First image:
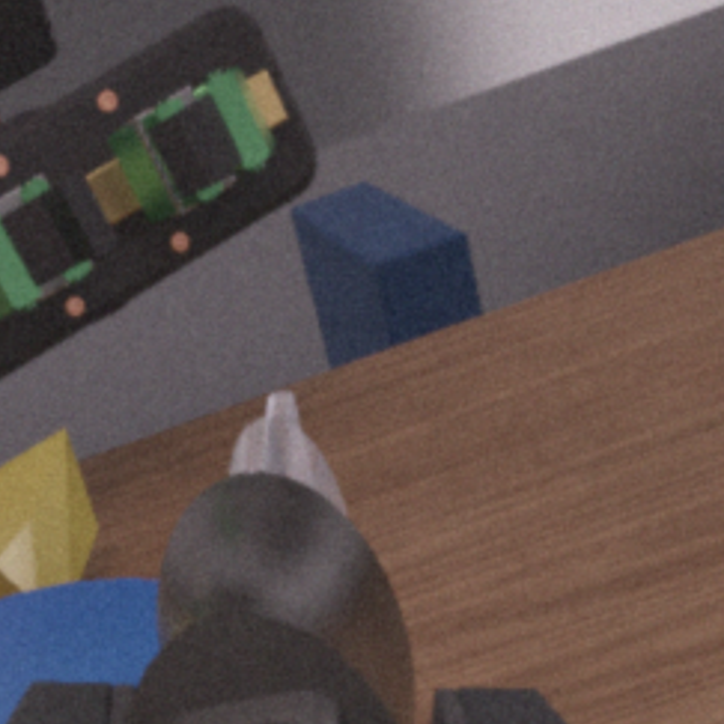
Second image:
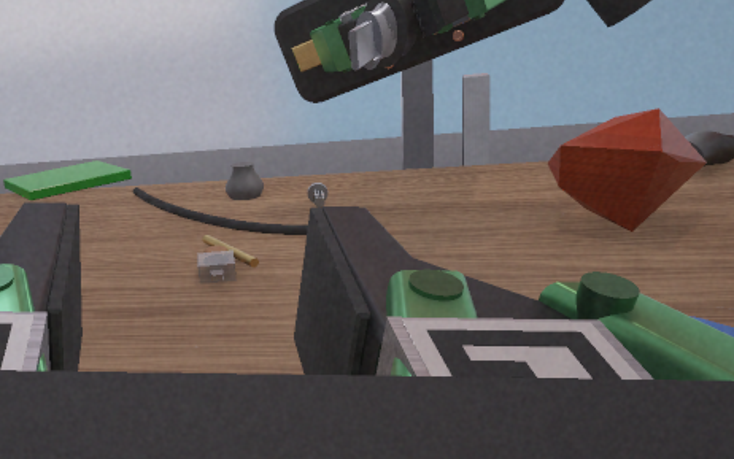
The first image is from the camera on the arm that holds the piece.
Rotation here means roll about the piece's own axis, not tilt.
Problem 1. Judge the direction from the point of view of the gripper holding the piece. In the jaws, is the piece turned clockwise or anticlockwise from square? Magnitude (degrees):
anticlockwise, 16°
